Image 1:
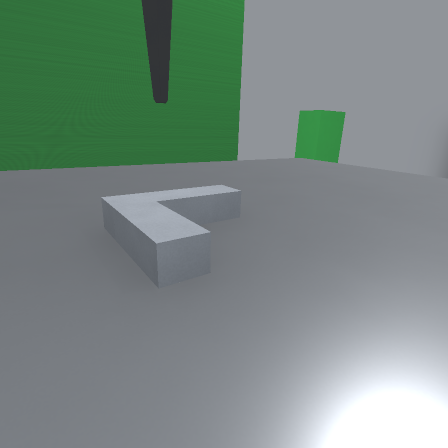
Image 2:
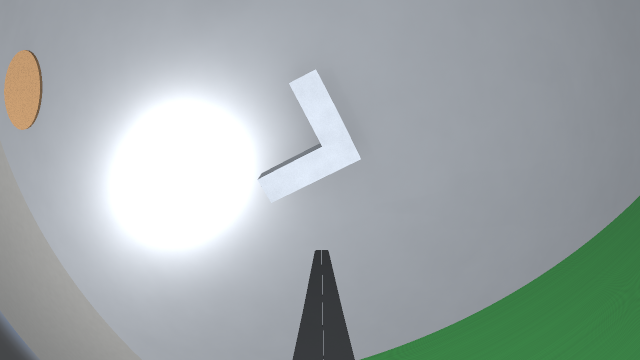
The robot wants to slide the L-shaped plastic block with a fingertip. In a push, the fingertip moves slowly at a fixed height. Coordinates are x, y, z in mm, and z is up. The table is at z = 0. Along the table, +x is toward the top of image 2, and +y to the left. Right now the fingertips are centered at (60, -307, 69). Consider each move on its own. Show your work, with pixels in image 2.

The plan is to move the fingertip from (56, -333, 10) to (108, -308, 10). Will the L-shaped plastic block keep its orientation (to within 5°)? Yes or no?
Center of mass: (312, 143)
Path: (351, 219) to (322, 159)
Looking along the push, its line passes 1 mm right of the center of mass.
That leaves almost no lever to turn it.
Answer: Yes

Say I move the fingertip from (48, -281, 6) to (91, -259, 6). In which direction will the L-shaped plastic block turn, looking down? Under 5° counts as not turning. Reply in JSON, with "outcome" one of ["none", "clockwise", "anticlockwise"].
Center of mass: (312, 143)
Path: (291, 225) to (263, 178)
Looking along the push, its line passes 50 mm left of the center of mass.
Pushing on the left turns it clockwise.
Answer: {"outcome": "clockwise"}

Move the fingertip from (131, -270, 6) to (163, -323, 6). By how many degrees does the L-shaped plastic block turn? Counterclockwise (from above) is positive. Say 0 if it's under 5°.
Center of mass: (312, 143)
Path: (274, 129) to (342, 88)
Looking along the push, its line passes 25 mm left of the center of mass.
Pushing on the left turns it clockwise.
Answer: -39

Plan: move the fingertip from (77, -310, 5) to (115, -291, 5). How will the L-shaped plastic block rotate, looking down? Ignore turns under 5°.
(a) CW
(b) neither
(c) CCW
Center of mass: (312, 143)
Path: (324, 194) to (300, 149)
Looking along the push, its line passes 11 mm left of the center of mass.
Pushing on the left turns it clockwise.
Answer: a

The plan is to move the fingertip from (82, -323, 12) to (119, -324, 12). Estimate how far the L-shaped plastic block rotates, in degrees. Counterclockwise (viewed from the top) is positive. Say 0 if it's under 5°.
Center of mass: (312, 143)
Path: (341, 192) to (343, 146)
Looking along the push, its line passes 24 mm right of the center of mass.
Pushing on the right turns it counterclockwise.
Answer: 19

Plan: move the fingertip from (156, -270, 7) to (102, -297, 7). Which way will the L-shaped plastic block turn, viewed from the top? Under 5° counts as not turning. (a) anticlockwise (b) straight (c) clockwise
Center of mass: (312, 143)
Path: (272, 98) to (308, 165)
Looking along the push, its line passes 11 mm right of the center of mass.
Pushing on the right turns it counterclockwise.
Answer: a

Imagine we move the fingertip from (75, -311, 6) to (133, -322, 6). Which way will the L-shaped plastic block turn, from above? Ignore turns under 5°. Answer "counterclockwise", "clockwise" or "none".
Center of mass: (312, 143)
Path: (325, 197) to (339, 126)
Looking along the push, its line passes 18 mm right of the center of mass.
Pushing on the right turns it counterclockwise.
Answer: counterclockwise

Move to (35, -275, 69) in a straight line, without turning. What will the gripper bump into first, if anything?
Path of the gripper's tip: (321, 253) to (275, 282)
Height above the table: 69 mm to 69 mm
Nothing is in the way.
Answer: Nothing
